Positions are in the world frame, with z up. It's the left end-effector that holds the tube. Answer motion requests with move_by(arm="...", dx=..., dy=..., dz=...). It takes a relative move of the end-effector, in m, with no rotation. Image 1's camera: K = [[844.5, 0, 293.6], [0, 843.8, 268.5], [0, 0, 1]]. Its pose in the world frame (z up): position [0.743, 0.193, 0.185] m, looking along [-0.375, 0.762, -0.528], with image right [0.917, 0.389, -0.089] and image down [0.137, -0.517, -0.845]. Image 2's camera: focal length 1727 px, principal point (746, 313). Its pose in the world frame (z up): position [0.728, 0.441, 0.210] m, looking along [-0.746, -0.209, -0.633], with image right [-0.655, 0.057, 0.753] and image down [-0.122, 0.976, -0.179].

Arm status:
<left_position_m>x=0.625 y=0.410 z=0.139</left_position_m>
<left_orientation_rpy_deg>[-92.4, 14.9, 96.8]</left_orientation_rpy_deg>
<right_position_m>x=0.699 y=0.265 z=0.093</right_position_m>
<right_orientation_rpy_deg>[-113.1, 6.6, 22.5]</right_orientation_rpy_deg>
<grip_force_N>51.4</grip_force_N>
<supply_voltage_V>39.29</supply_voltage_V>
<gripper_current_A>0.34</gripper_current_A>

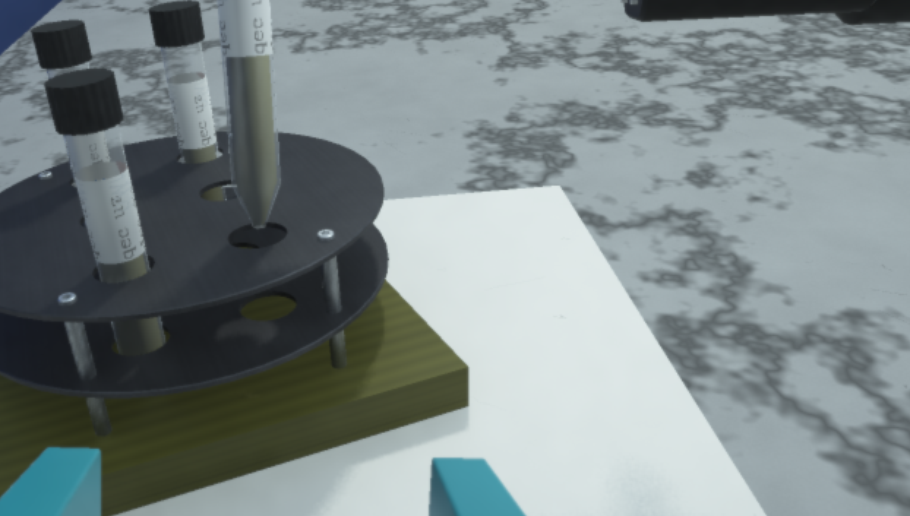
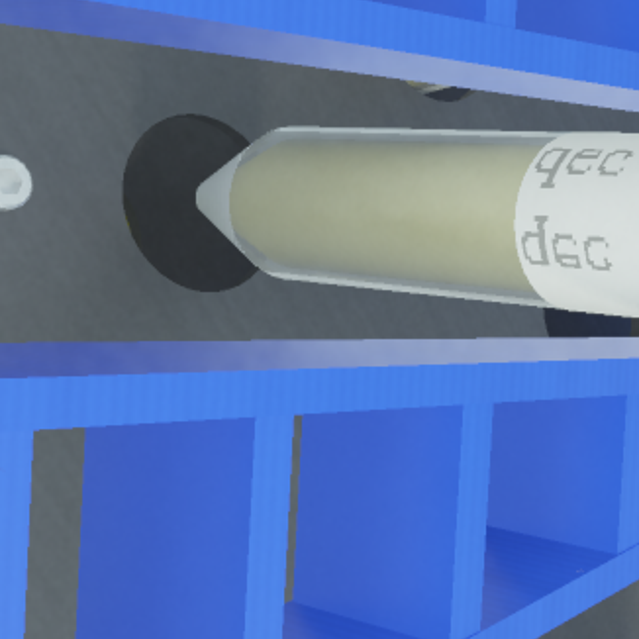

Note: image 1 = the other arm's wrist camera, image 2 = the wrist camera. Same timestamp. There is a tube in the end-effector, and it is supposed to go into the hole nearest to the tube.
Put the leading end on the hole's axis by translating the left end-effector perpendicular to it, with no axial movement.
move_by(arm="left", dx=-0.001, dy=0.000, dz=0.000)
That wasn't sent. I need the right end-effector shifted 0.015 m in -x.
move_by(arm="right", dx=-0.015, dy=0.000, dz=0.000)
